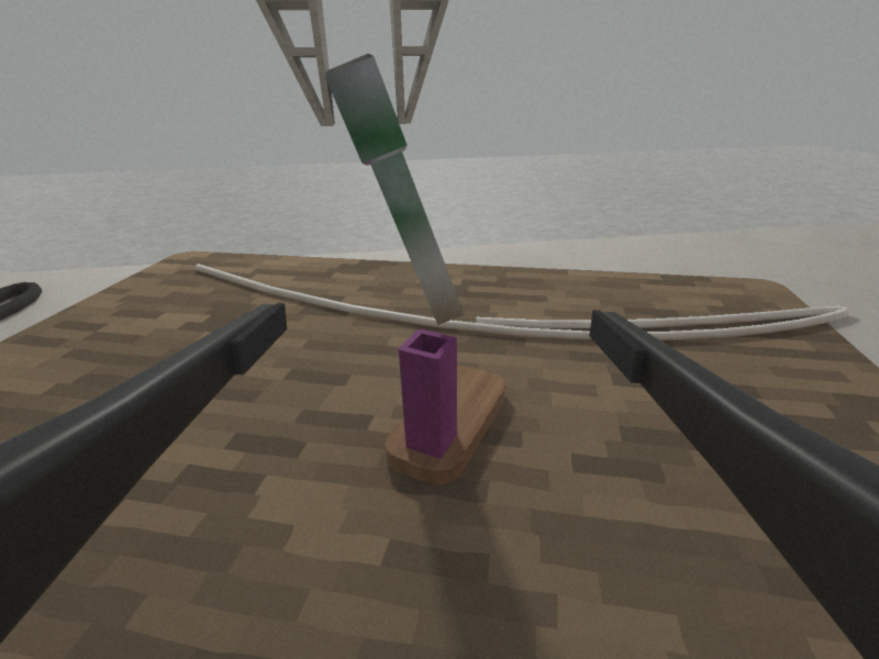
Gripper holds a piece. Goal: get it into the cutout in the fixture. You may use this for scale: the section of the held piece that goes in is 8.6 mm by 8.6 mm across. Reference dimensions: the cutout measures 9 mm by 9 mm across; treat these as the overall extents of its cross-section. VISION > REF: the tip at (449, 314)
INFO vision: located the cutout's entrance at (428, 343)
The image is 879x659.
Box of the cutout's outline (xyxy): [407, 333, 448, 354]
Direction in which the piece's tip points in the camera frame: [0.34, 0.82, 0.46]
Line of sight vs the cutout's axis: 59°
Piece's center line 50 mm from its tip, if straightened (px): (447, 138)
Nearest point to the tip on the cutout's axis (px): (427, 327)
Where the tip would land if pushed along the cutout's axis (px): (449, 329)

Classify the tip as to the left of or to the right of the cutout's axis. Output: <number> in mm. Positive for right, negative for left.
6.6

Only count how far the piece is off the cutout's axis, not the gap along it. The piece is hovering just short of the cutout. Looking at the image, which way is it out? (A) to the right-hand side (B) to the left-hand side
A

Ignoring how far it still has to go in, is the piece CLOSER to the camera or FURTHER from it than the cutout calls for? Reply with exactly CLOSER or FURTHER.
FURTHER

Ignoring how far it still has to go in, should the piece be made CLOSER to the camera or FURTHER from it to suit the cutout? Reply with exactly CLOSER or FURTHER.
CLOSER

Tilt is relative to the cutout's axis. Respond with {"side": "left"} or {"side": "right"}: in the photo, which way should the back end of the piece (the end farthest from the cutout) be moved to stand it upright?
{"side": "right"}

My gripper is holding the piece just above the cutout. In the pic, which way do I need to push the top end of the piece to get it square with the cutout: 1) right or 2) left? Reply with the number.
1

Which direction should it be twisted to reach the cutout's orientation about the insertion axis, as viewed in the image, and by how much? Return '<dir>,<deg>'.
clockwise,34

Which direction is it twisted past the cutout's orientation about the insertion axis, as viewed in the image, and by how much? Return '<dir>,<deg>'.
counterclockwise,34
